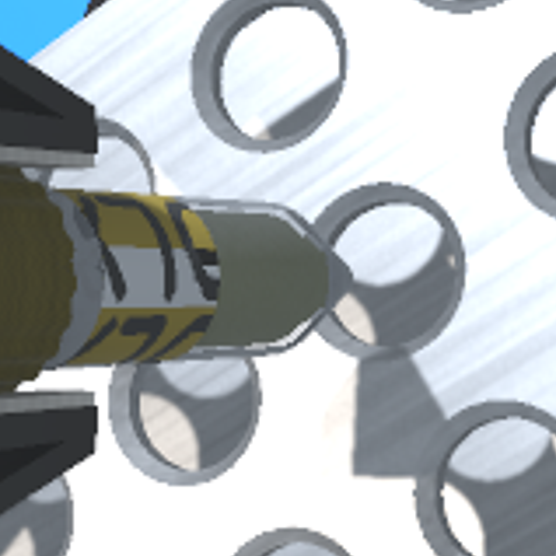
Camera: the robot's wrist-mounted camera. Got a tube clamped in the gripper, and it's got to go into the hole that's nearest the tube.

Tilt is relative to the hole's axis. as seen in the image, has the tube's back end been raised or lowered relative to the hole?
it's been lowered.
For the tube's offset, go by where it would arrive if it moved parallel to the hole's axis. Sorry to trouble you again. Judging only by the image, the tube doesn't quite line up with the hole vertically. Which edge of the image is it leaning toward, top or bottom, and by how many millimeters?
Bottom, 1.8 mm
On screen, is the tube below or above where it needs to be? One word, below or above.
below
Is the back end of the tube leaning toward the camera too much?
No
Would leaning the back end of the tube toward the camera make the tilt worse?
No
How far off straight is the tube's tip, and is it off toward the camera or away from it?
8°, toward the camera
